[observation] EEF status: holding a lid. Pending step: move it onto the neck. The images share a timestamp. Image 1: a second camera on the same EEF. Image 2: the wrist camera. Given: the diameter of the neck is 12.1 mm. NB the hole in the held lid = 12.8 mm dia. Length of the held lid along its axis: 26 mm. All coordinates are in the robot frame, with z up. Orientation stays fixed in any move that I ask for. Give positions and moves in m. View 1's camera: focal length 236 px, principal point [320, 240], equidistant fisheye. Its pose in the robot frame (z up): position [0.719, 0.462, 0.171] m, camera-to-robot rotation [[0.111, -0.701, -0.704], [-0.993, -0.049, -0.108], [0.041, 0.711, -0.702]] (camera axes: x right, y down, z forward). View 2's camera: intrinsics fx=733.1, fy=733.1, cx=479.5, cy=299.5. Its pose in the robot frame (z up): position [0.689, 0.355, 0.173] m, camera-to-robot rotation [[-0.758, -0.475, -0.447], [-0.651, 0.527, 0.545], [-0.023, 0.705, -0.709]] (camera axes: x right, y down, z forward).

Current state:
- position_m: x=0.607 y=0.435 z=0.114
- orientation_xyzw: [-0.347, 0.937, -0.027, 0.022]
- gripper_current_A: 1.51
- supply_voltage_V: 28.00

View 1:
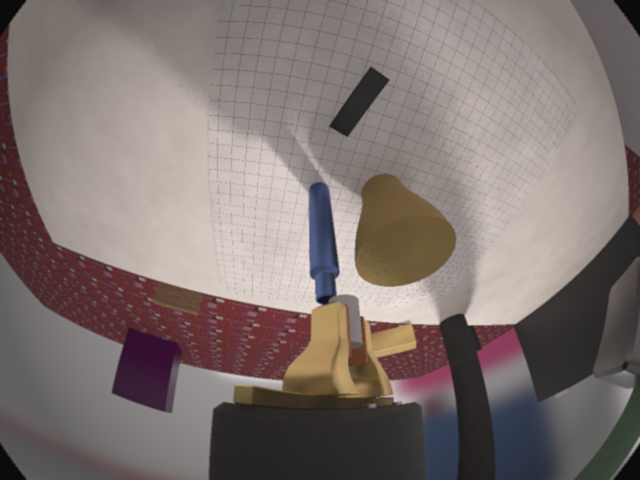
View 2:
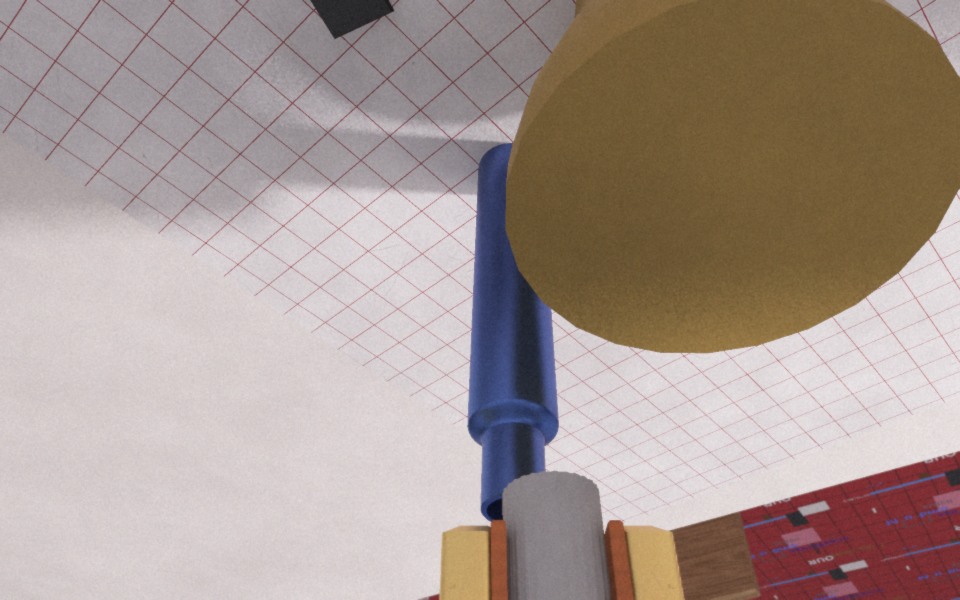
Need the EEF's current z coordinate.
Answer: 0.114 m

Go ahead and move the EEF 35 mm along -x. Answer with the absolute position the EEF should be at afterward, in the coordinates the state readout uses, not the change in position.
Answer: x=0.572 y=0.435 z=0.114

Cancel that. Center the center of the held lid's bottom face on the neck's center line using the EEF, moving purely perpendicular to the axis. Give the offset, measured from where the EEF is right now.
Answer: x=0.000 y=0.010 z=0.000
